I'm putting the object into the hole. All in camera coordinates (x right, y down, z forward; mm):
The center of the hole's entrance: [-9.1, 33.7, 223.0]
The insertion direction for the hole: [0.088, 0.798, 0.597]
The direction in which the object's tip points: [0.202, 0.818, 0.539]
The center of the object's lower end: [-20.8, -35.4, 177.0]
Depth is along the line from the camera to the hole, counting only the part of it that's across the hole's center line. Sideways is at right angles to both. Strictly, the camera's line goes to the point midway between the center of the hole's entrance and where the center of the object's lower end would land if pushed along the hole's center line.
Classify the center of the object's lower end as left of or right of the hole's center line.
left

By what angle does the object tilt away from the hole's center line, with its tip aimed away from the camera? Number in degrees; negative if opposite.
-4

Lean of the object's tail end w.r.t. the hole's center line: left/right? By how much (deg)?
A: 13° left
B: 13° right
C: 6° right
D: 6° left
D

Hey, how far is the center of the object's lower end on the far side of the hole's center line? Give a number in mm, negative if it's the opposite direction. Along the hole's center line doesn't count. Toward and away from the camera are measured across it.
5.2
